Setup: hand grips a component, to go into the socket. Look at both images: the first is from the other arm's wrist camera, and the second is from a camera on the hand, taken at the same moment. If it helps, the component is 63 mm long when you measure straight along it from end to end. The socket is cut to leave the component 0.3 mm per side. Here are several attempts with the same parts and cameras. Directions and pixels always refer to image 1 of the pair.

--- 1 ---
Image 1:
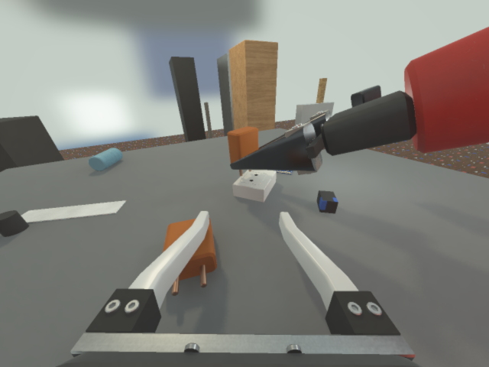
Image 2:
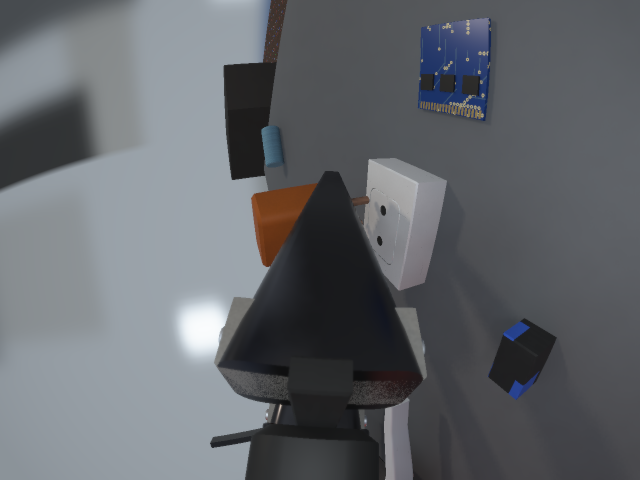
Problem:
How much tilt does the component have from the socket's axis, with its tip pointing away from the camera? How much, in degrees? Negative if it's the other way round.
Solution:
2.2
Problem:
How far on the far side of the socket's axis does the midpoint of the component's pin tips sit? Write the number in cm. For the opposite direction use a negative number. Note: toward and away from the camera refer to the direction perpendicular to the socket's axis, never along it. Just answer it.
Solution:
0.86
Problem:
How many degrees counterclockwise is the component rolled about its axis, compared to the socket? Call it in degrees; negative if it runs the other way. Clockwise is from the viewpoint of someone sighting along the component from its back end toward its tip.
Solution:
-20.7
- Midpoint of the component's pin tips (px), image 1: (245, 173)

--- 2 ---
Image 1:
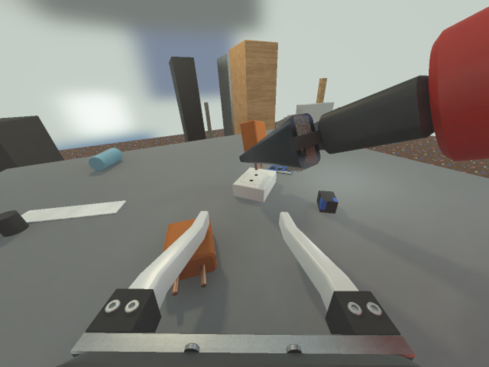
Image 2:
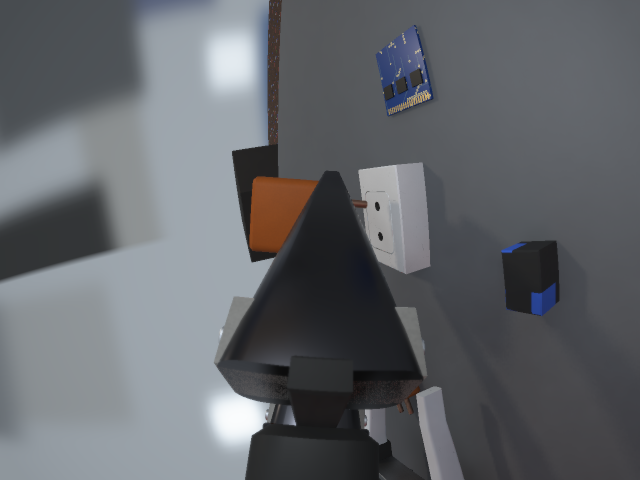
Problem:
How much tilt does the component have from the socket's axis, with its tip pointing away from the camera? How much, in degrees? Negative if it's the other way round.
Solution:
-17.7
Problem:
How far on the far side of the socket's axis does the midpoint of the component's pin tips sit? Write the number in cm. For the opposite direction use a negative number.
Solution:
0.06
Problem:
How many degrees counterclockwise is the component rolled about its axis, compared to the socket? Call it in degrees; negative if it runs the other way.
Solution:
-1.1
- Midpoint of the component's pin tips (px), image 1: (259, 169)

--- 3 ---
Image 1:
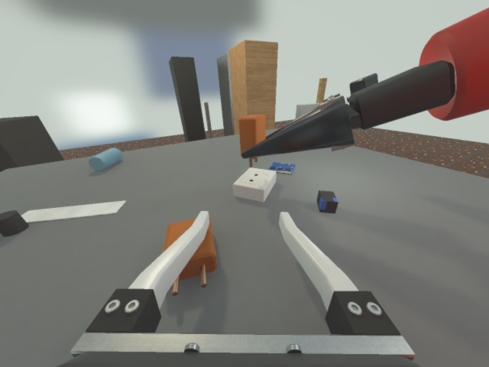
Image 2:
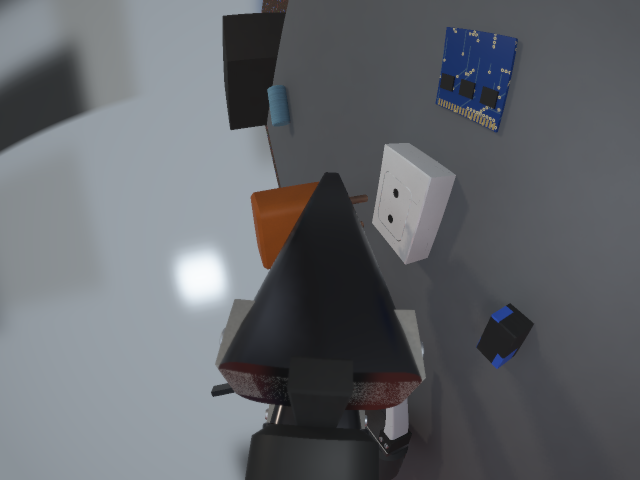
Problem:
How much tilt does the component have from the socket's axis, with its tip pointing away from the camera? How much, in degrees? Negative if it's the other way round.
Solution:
0.0
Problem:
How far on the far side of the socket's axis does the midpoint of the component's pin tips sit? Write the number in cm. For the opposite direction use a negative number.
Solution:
0.00
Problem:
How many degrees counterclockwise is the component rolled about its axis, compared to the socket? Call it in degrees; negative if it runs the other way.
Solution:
0.0
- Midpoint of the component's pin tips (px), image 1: (253, 164)

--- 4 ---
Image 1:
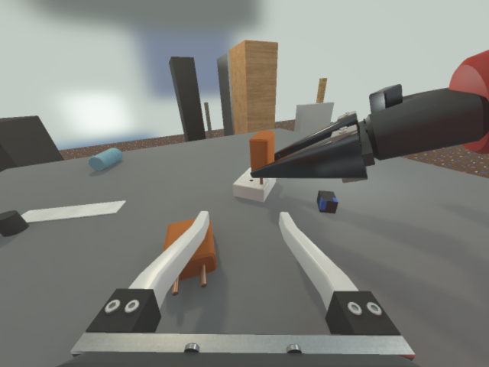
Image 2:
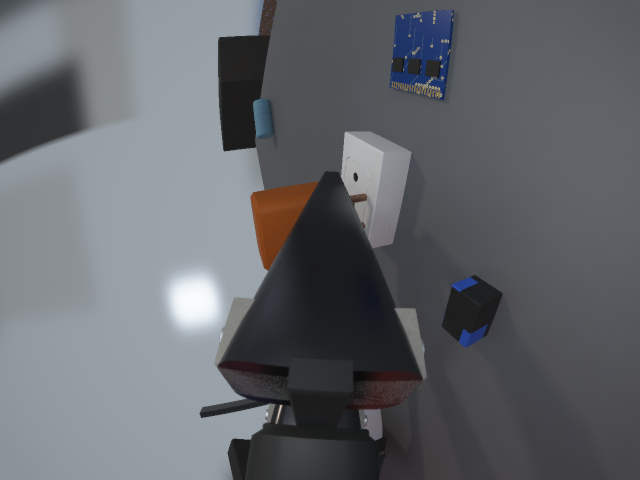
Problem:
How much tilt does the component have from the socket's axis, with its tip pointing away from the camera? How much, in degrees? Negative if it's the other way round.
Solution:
2.3
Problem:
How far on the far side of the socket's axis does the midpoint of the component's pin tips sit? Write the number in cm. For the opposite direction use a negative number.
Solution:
-1.10
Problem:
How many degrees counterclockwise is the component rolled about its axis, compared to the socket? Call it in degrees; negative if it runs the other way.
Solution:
2.3
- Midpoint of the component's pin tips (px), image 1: (263, 180)

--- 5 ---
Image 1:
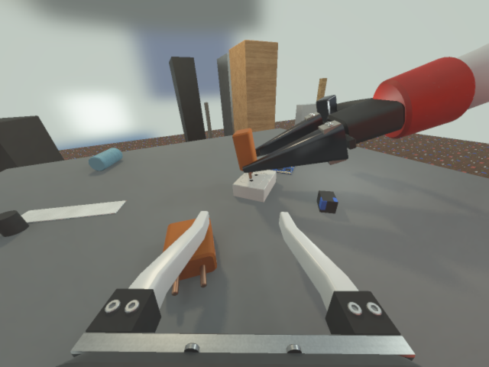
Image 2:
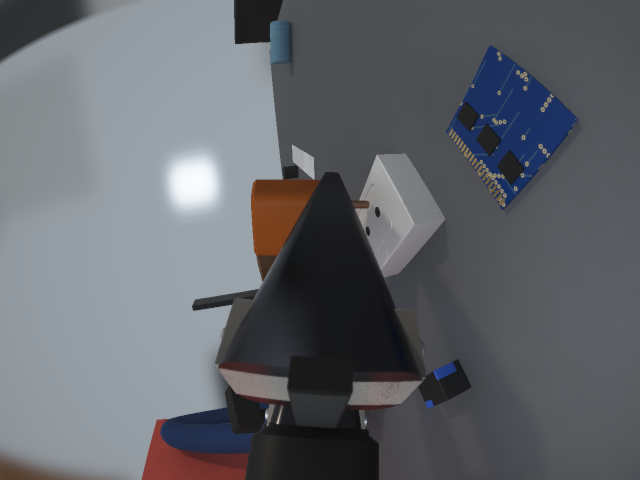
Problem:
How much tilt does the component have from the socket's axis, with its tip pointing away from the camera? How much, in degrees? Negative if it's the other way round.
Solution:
-3.6
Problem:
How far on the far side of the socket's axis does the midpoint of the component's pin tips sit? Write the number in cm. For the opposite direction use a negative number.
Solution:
0.06
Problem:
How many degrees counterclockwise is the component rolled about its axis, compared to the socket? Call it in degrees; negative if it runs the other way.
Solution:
18.8
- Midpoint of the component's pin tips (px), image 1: (251, 175)

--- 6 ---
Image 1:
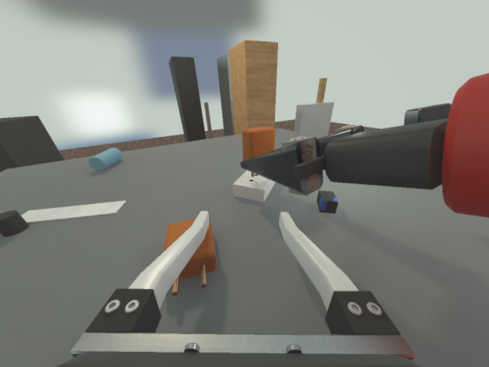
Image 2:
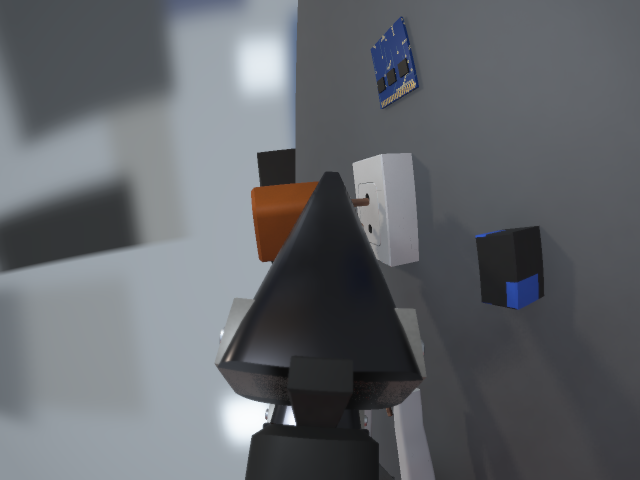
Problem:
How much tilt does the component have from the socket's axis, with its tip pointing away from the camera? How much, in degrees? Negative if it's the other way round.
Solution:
-1.6
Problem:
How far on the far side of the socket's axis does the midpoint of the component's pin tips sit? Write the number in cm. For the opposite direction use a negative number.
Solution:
-0.20
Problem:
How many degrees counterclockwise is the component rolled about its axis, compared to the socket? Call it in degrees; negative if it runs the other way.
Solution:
-36.7
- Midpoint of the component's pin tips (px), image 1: (258, 174)
